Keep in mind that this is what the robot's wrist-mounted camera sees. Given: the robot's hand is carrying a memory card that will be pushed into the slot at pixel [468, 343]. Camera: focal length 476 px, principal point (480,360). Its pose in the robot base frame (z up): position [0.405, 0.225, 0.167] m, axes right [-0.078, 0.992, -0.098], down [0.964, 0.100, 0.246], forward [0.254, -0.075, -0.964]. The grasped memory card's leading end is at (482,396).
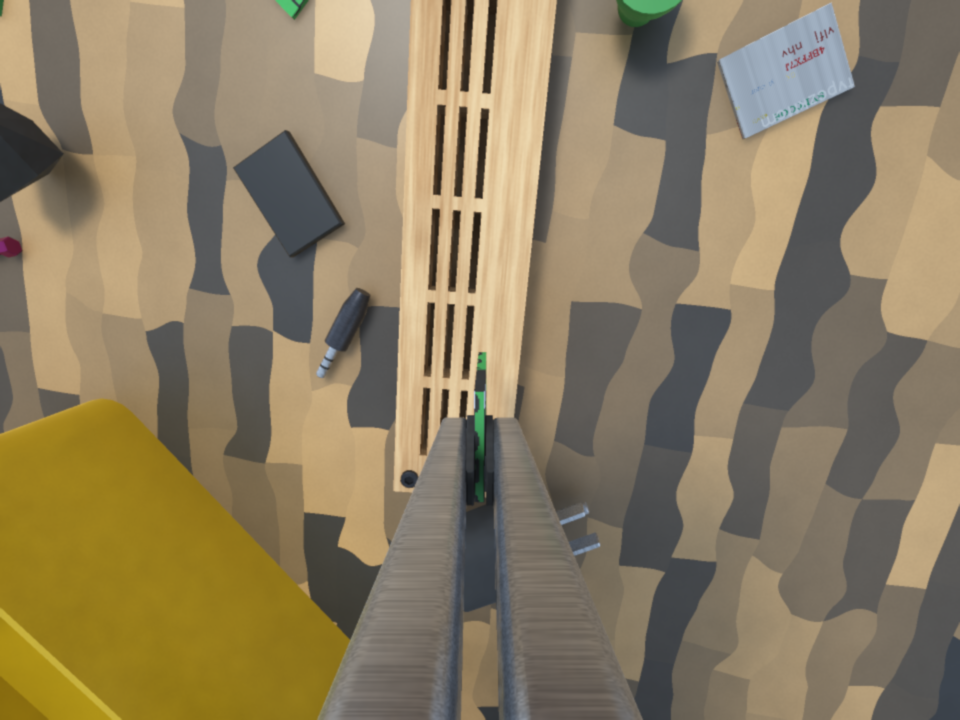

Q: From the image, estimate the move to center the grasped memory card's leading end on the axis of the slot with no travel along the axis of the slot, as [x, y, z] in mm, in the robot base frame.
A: [-7.1, -5.0, 0.5]

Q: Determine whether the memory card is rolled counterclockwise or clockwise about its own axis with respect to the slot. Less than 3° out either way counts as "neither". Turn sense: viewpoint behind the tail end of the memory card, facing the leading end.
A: Counterclockwise

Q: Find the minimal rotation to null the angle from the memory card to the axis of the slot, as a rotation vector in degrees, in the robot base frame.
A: [-1, 0, 0]

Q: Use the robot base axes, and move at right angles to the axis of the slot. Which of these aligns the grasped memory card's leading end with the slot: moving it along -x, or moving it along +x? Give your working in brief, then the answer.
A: Move right ≈ -4.5 mm, along [-0.08, 0.99, -0.10]
Move toward the bottom of the picture ≈ -7.5 mm, along [1.00, 0.08, -0.01]
x: -4.5 × -0.08 + -7.5 × 1.0 = -7.1 mm
Final answer: -x

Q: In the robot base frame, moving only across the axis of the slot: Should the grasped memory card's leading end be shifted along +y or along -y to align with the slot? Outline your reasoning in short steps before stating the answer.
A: Move right ≈ -4.5 mm, along [-0.08, 0.99, -0.10]
Move toward the bottom of the picture ≈ -7.5 mm, along [1.00, 0.08, -0.01]
y: -4.5 × 0.99 + -7.5 × 0.08 = -5.1 mm
Final answer: -y

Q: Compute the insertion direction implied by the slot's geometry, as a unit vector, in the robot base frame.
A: [0.00, -0.10, -1.00]

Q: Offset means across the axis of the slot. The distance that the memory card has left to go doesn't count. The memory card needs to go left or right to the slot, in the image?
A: Left

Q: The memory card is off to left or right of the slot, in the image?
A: Right

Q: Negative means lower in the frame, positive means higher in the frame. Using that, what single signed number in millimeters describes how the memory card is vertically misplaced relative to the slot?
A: -7.5 mm

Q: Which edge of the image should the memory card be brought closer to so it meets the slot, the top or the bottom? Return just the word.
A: top

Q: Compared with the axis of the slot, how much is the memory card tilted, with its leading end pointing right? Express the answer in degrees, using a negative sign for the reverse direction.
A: 1

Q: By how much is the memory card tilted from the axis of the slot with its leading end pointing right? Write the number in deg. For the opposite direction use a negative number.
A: 1
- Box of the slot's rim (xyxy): [461, 305, 474, 379]
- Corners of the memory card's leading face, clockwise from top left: (478,351), (486,351), (486,438), (478,438)
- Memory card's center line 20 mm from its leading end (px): (480,425)
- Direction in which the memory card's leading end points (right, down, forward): [0.02, -0.25, 0.97]

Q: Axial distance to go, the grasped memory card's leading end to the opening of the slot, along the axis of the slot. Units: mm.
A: Unclear when looking along the axis: about 25 to 42 mm. A side view would help.
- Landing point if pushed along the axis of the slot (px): (482,365)
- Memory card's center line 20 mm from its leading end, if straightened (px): (482,425)
